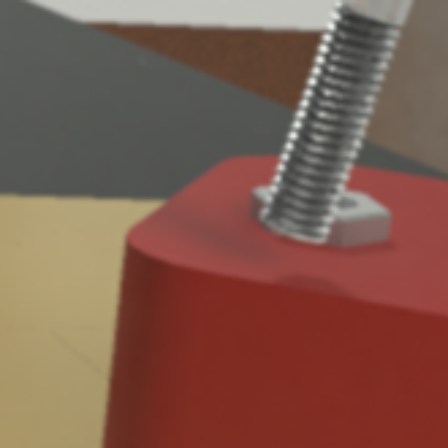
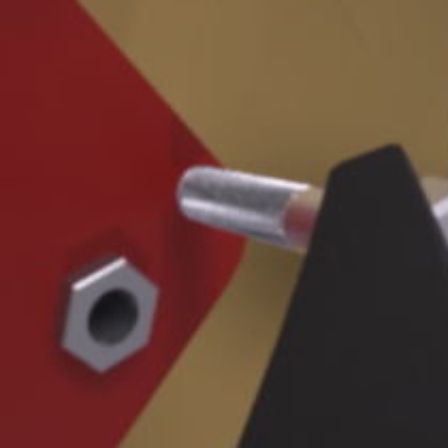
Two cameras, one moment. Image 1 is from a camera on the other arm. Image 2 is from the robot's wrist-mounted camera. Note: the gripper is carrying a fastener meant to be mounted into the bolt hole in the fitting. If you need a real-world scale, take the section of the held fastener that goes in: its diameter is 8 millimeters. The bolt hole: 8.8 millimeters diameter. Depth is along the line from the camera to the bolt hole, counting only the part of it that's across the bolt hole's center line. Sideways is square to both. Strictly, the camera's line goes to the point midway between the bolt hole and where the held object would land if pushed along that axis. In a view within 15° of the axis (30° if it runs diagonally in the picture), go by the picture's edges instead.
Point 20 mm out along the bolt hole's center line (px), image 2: (205, 372)

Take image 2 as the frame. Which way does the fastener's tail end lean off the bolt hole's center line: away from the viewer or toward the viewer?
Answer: Toward
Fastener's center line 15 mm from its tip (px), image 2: (257, 207)
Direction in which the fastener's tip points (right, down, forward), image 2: [-0.55, -0.09, 0.83]
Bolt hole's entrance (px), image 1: (321, 199)
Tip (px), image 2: (200, 192)
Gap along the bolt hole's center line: 0.9 mm
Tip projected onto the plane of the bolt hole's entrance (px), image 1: (291, 238)
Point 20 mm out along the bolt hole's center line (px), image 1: (340, 36)
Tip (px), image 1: (292, 230)
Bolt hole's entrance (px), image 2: (113, 317)

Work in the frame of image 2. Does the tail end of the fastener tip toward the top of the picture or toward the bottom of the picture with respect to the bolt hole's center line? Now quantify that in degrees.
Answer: 1° up

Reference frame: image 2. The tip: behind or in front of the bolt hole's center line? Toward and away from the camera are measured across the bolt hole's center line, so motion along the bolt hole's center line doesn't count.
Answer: Behind

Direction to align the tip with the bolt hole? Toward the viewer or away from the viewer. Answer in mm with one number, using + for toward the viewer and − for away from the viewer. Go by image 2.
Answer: 4.0
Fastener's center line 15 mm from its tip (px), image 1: (337, 103)
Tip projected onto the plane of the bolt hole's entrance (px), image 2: (196, 191)

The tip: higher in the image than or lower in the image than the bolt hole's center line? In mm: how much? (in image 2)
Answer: 21.3 mm higher

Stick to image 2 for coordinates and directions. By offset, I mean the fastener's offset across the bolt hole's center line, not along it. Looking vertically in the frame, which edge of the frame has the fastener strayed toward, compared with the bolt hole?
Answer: The top edge

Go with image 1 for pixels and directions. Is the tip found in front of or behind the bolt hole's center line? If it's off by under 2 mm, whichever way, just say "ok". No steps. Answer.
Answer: In front

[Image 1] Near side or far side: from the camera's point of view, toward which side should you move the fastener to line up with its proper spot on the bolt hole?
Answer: Far side
